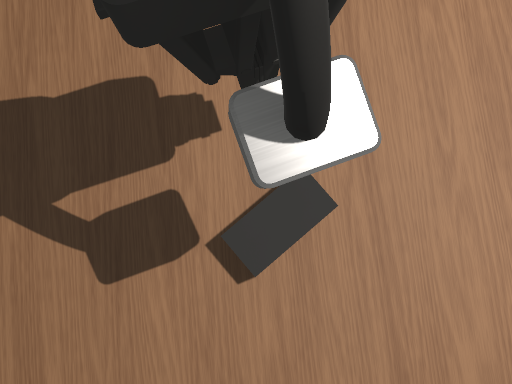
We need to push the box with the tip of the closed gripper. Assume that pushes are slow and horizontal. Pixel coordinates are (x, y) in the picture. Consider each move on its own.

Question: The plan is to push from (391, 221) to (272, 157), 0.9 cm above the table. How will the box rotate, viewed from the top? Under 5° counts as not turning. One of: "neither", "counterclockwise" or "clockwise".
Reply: counterclockwise

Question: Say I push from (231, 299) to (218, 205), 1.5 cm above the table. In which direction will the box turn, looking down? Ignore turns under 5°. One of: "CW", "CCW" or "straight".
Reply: CW

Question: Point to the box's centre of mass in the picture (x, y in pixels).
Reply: (279, 222)
